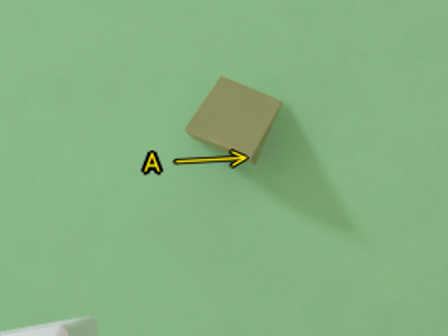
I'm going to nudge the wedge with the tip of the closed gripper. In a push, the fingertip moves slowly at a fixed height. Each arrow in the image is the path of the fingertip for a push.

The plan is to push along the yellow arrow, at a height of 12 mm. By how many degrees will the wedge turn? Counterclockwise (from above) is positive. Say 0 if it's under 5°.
18

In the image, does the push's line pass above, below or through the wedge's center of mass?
Below it

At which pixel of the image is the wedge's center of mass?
(232, 126)

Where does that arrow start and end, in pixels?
From (175, 161) to (245, 157)
